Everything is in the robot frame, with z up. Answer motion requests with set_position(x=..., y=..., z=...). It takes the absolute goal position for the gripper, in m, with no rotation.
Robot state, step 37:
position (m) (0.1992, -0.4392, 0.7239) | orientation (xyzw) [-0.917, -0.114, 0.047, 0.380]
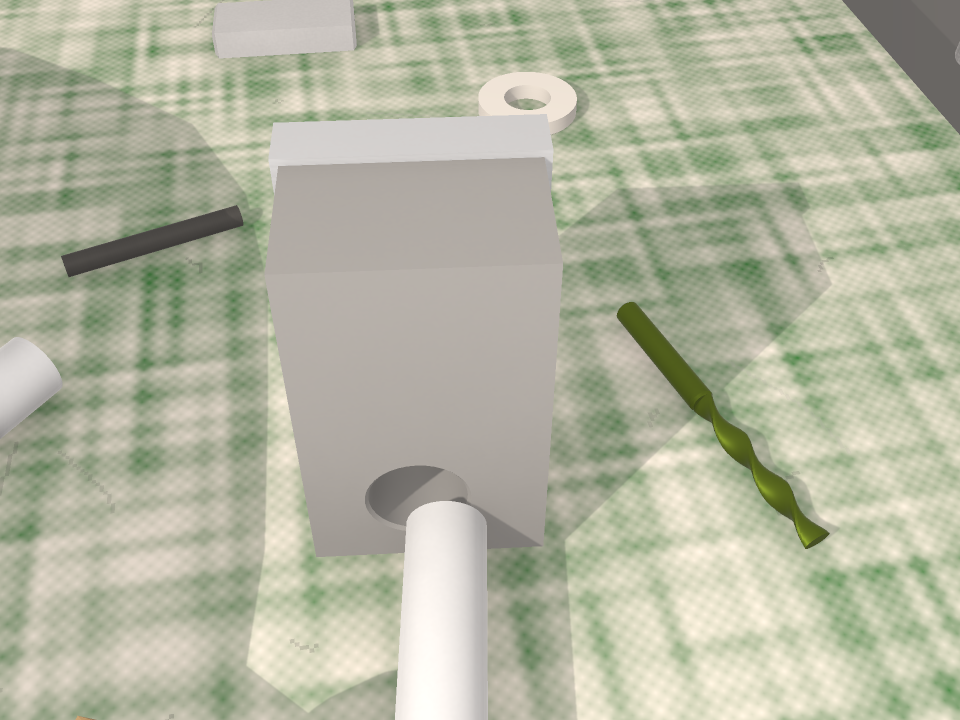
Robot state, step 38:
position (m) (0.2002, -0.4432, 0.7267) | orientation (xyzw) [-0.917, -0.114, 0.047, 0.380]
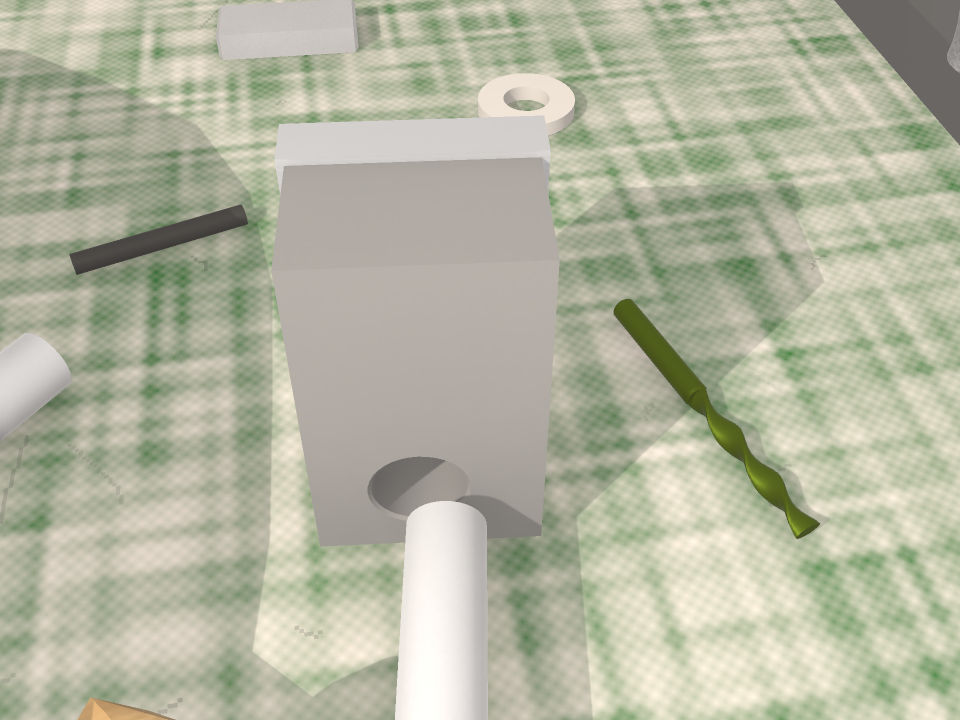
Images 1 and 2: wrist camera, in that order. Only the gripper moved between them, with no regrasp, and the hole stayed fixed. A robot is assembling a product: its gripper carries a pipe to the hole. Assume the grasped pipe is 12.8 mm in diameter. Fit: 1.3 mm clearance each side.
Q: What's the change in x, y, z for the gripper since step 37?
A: (0.0010, -0.0040, 0.0028)

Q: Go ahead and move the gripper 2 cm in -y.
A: set_position(x=0.2002, y=-0.4632, z=0.7267)

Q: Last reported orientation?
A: [-0.917, -0.114, 0.047, 0.380]
